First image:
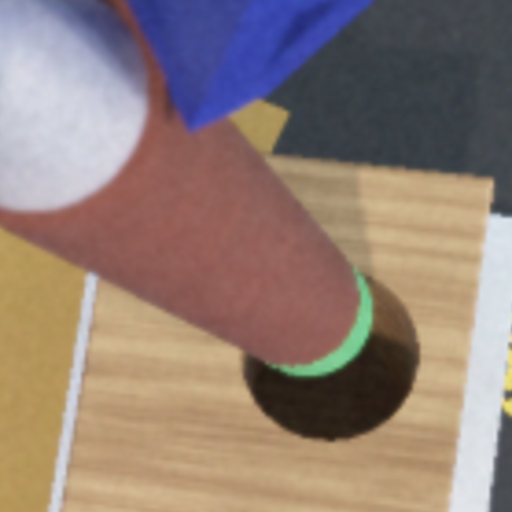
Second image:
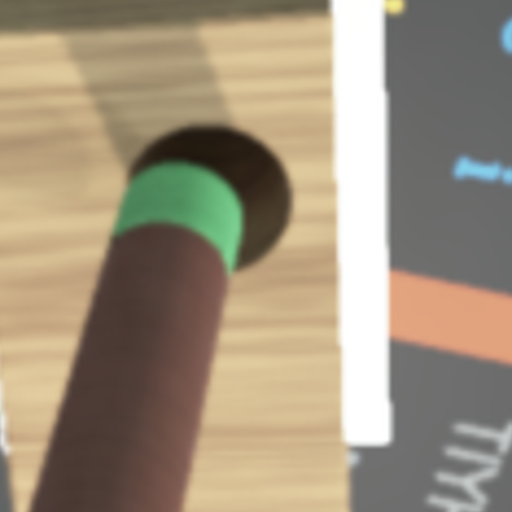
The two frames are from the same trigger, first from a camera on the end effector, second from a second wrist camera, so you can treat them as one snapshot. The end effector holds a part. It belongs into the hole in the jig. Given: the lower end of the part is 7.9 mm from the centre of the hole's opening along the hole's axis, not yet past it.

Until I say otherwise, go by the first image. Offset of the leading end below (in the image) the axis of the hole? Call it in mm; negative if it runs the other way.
-3.4

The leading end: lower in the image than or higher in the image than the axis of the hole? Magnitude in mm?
Higher, 3.4 mm

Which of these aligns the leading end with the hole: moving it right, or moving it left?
Right

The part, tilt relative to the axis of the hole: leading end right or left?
Right

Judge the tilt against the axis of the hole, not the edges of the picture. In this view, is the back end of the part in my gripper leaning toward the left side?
Yes

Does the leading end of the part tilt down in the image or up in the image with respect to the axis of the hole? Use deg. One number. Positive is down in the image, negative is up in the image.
-6

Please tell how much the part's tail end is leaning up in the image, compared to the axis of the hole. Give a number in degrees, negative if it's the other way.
-6
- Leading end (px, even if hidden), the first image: [309, 313]
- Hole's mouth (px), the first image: [329, 353]
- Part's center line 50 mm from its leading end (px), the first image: [230, 251]
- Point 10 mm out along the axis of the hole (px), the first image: [330, 337]
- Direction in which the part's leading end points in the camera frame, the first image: [0.30, 0.04, 0.95]
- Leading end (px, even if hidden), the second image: [181, 210]
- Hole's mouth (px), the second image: [207, 201]
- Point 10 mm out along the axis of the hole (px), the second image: [206, 238]
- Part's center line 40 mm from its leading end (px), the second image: [127, 424]
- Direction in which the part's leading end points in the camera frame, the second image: [0.22, -0.58, 0.79]
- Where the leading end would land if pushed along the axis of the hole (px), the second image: [182, 182]
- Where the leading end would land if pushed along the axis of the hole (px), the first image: [308, 327]

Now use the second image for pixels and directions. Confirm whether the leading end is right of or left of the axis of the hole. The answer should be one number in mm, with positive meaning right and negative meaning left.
-3.2

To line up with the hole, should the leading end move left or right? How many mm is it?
Right, 3.2 mm
